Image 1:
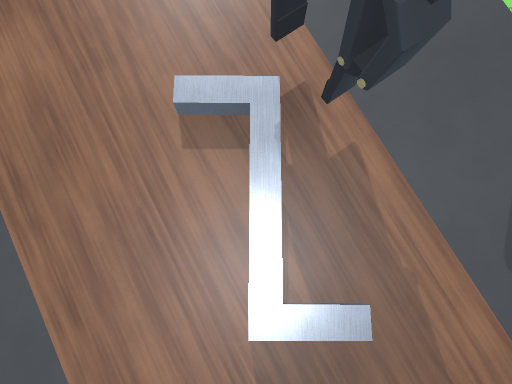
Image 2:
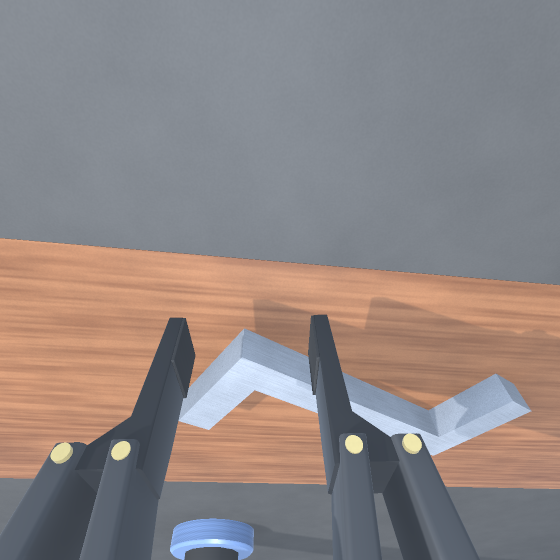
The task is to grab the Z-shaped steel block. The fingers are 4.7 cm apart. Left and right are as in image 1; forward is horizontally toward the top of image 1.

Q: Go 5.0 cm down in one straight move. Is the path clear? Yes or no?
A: No
